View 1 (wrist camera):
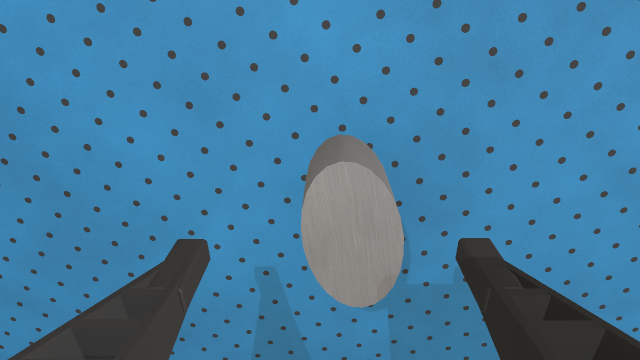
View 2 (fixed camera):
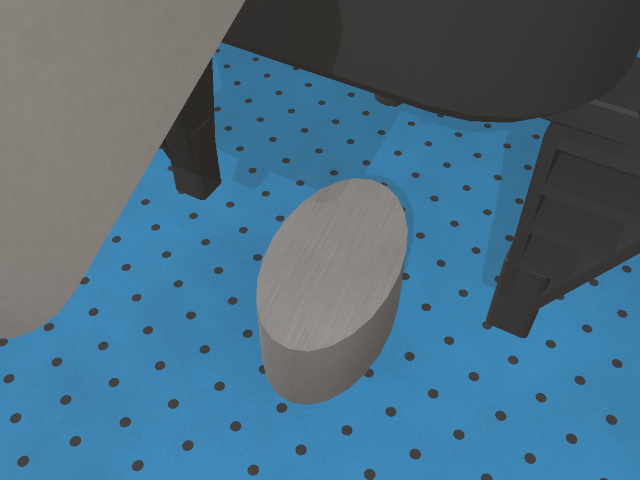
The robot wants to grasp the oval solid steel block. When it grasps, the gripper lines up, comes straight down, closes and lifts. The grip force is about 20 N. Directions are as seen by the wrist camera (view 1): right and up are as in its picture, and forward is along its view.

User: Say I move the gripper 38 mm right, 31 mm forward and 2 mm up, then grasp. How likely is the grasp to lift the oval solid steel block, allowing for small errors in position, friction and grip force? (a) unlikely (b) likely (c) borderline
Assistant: a

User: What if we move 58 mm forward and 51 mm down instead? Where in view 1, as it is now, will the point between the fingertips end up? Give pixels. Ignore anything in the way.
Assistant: (327, 333)

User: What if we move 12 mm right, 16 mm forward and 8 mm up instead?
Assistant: (363, 219)
